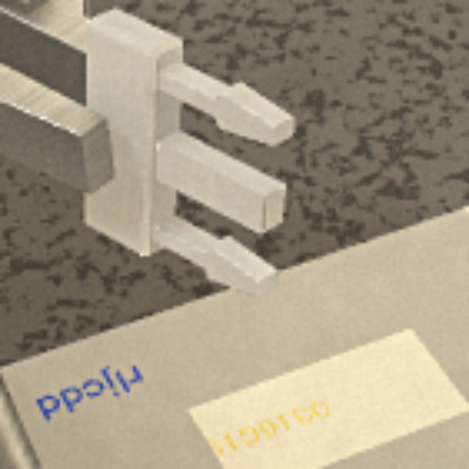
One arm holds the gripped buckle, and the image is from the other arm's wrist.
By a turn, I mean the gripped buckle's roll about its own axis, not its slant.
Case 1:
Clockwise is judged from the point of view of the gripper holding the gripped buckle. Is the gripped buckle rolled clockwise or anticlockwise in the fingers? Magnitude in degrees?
Anticlockwise, 12°
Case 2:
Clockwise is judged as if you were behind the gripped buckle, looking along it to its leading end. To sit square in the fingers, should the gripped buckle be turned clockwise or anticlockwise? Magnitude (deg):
Clockwise, 12°
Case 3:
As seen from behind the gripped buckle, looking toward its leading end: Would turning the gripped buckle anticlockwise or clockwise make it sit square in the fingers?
Clockwise
